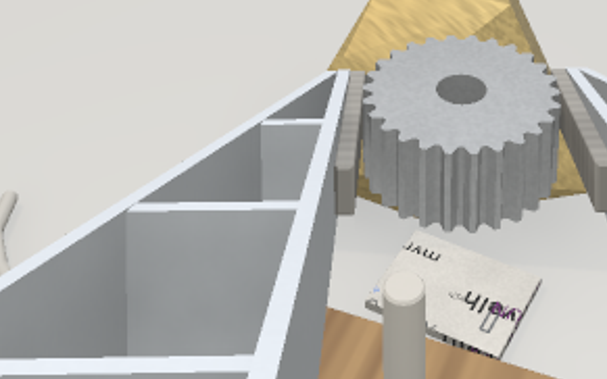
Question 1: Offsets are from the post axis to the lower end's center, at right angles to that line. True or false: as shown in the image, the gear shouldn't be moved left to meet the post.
False

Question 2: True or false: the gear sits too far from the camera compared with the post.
False

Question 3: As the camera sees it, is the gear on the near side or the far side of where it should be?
the near side

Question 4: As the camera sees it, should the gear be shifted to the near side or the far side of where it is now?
the far side
